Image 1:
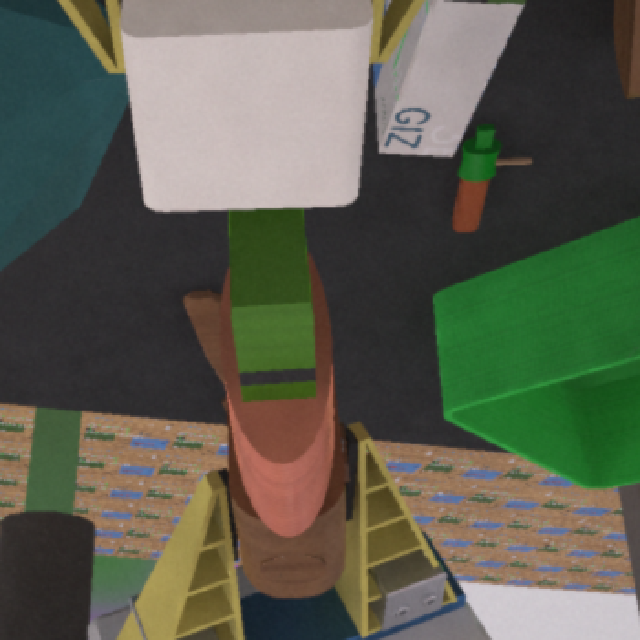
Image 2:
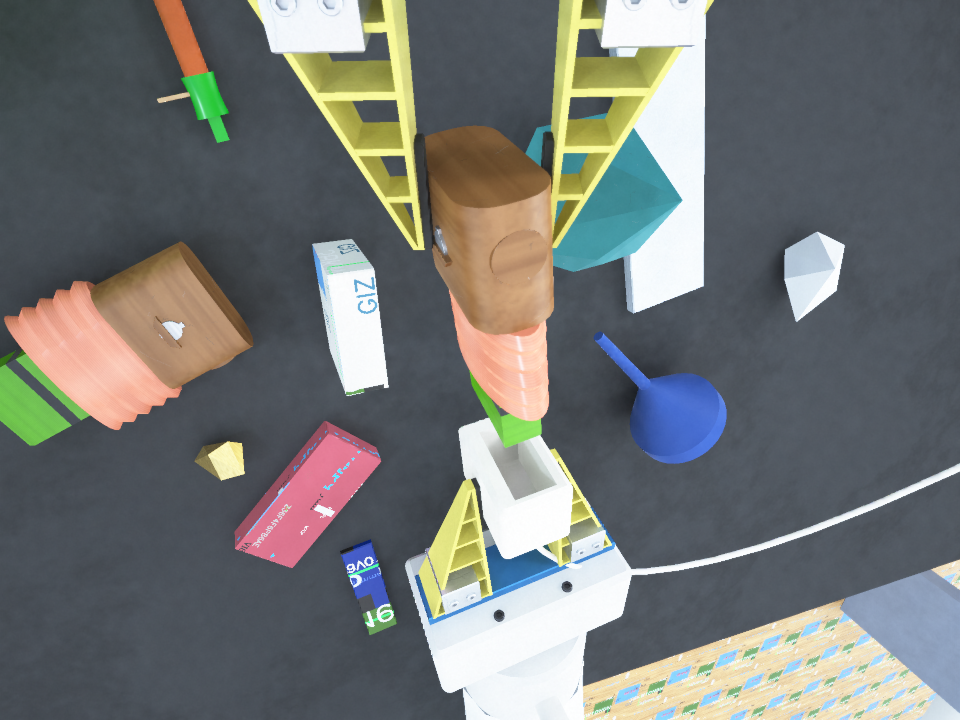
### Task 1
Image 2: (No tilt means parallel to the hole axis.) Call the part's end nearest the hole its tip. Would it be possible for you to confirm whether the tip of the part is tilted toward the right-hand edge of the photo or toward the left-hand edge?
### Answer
It is tilted toward the right-hand edge.
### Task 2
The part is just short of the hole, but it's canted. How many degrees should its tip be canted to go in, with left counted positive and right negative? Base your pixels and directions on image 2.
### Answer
+2.6°
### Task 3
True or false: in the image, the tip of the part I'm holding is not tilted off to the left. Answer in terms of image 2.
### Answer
True
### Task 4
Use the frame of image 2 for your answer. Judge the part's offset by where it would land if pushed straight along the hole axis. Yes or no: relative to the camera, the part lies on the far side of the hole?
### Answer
No
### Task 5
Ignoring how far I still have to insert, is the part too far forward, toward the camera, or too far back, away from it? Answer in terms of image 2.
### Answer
It's too far forward.
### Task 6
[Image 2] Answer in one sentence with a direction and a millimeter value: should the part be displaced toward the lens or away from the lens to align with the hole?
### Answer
It should be displaced 0.8 mm away from the lens.
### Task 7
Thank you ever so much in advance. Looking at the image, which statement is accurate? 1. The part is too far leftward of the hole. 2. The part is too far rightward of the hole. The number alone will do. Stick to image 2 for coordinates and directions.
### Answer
1
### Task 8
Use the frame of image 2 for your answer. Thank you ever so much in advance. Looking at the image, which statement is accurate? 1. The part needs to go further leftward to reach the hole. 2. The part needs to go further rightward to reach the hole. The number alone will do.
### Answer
2
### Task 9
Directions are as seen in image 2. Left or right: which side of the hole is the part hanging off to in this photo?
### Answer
left
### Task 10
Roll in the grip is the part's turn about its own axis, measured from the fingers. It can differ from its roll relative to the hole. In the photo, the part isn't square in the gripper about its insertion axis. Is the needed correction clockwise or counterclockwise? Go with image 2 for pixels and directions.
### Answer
Clockwise
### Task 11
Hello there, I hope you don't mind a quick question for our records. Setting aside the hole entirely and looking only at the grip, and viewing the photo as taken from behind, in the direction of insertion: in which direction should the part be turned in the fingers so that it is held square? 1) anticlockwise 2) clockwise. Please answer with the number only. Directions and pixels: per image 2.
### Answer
2
